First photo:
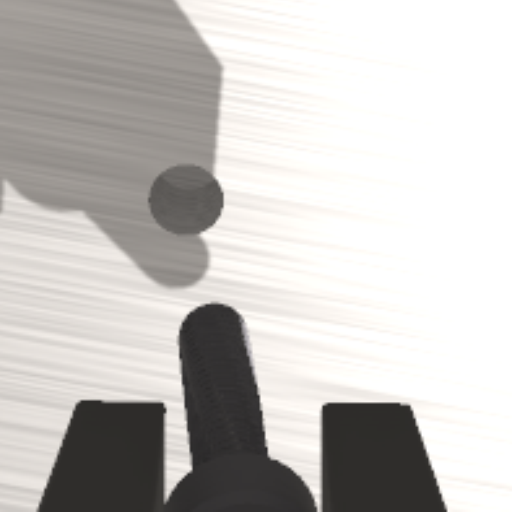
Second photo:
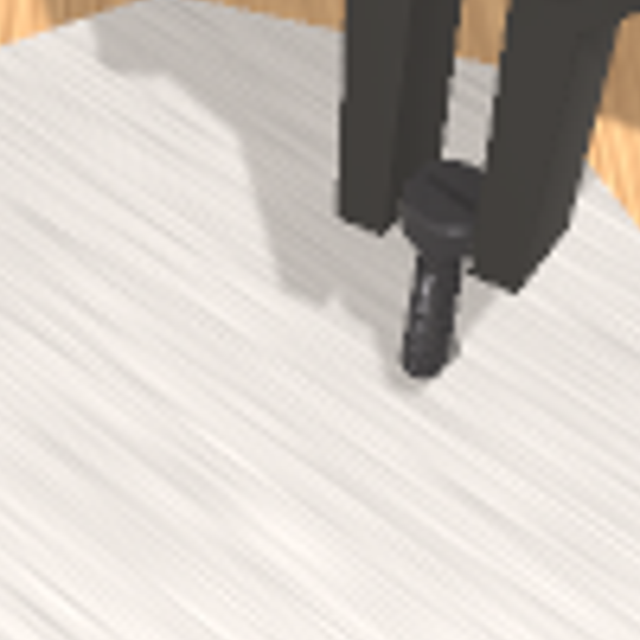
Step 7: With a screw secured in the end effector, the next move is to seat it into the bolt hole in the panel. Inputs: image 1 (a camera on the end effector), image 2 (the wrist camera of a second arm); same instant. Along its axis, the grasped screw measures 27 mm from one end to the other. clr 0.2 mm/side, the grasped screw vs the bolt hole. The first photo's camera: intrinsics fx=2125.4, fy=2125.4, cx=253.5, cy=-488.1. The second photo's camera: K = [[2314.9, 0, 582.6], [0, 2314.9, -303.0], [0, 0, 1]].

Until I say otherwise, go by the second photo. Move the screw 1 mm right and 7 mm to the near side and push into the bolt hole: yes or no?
No. That move goes the wrong way. Tilt the screw's back end 5° left and 2° to the far side, pivoting on its tip. Move the screw 1 mm right and 7 mm to the far side. Then slide it straight in.
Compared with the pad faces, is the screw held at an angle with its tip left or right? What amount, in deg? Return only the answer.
left, 5°
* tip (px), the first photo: (213, 334)
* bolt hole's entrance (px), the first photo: (186, 200)
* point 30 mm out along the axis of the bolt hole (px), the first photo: (169, 433)
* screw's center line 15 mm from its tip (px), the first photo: (229, 457)
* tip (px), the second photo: (423, 361)
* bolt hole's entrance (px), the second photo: (435, 347)
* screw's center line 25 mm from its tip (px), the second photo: (450, 204)
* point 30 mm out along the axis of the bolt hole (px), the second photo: (444, 153)
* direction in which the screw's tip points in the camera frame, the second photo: [-0.15, 0.79, 0.60]
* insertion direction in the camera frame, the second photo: [-0.07, 0.81, 0.58]
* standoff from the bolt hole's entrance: 6 mm
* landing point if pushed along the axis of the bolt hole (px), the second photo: (421, 400)
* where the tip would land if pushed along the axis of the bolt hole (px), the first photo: (214, 288)
